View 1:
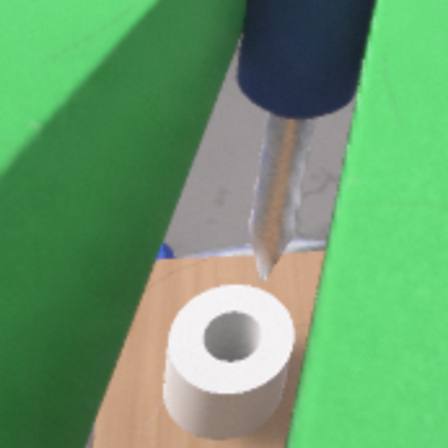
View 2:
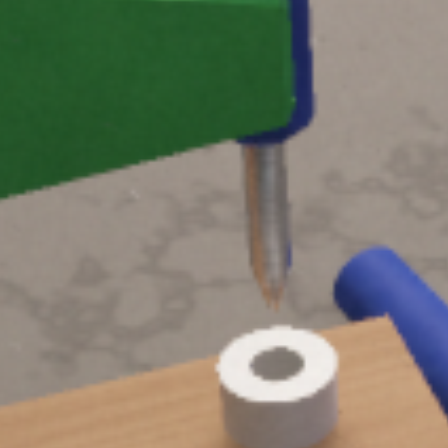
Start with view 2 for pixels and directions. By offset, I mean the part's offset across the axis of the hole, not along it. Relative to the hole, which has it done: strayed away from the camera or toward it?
toward
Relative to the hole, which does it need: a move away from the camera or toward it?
away
